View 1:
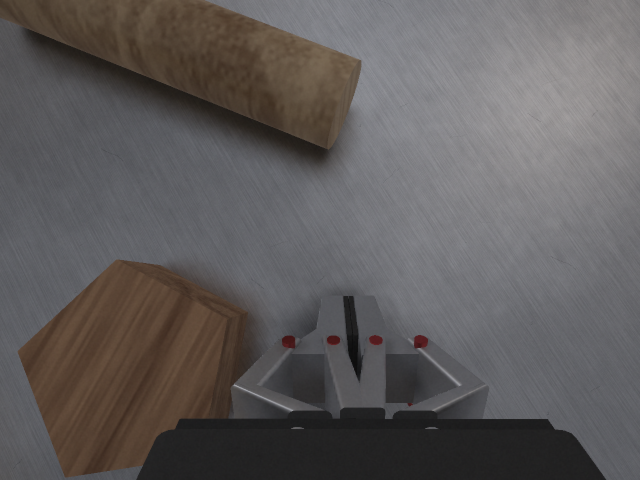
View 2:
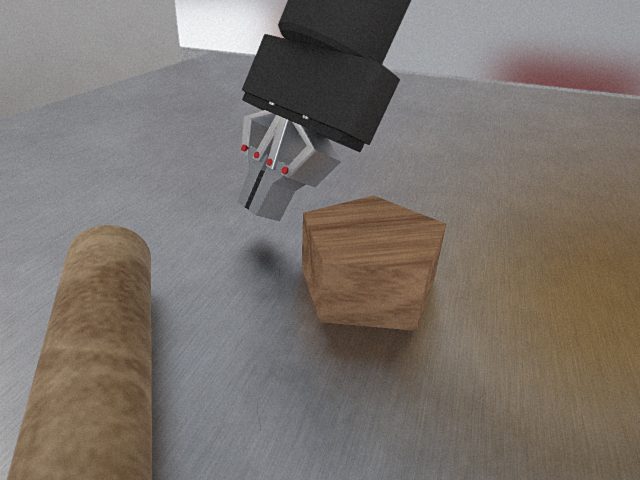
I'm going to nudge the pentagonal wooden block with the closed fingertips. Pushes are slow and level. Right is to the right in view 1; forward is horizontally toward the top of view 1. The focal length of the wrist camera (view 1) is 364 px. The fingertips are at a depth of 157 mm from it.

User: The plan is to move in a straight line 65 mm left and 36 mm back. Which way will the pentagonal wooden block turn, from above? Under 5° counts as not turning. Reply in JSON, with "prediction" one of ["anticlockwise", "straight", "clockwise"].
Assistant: {"prediction": "clockwise"}

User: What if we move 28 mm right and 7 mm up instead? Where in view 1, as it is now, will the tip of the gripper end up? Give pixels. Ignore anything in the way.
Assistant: [415, 318]
